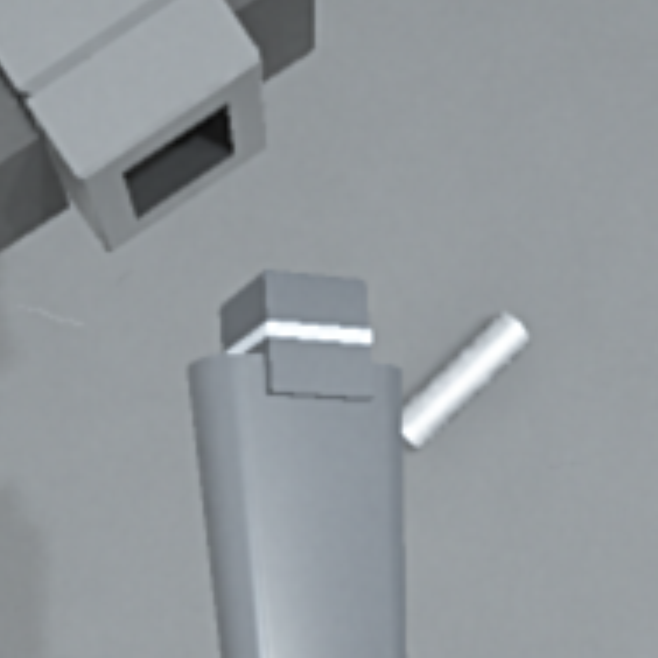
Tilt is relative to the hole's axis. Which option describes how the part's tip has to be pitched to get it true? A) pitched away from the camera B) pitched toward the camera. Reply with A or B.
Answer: B
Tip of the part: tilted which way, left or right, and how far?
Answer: 30° to the right
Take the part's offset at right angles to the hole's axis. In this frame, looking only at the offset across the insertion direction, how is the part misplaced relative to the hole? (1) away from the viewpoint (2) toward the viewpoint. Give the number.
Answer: 2
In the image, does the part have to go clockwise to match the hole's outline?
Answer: No.
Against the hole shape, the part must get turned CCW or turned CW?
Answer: CCW
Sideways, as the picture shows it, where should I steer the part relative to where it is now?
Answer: Further left
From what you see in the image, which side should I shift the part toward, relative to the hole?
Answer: The left
